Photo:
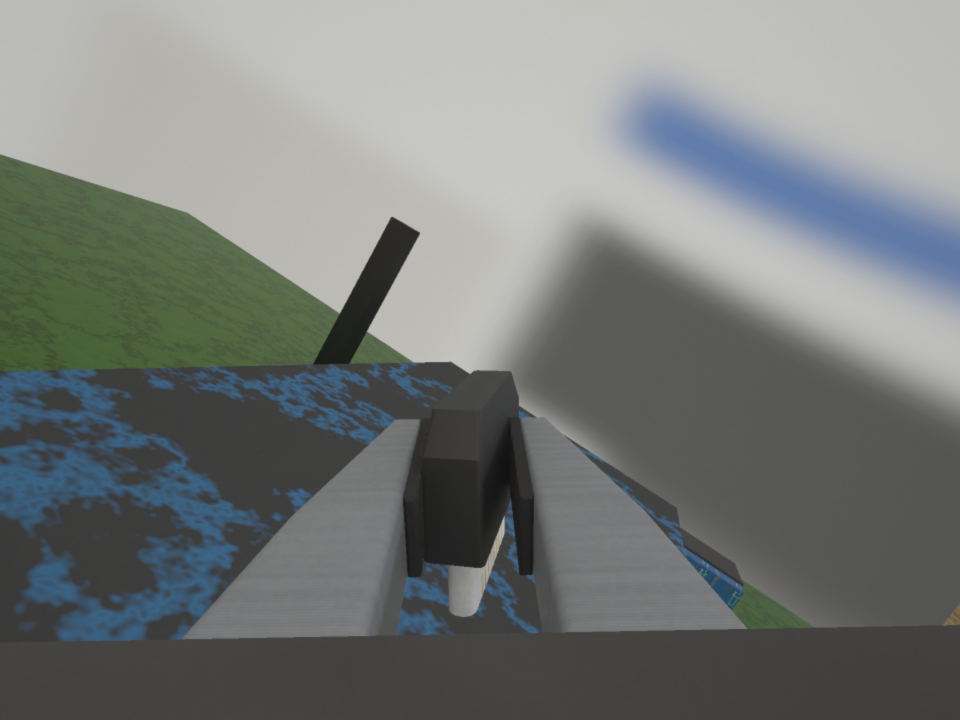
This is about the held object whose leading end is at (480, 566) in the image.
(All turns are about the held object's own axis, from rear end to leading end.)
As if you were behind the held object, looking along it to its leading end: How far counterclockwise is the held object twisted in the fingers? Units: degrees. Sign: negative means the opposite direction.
-12
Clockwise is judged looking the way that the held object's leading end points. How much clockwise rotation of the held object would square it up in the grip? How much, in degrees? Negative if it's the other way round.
-12
